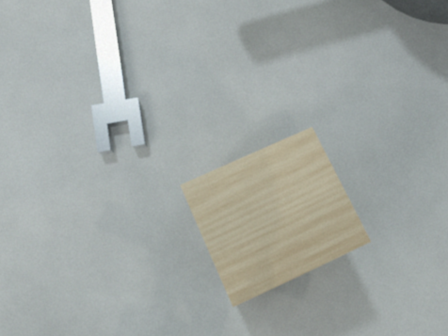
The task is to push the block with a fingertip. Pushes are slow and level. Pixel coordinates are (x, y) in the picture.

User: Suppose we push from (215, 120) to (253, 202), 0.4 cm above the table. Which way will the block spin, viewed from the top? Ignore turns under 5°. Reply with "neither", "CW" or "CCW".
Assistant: neither
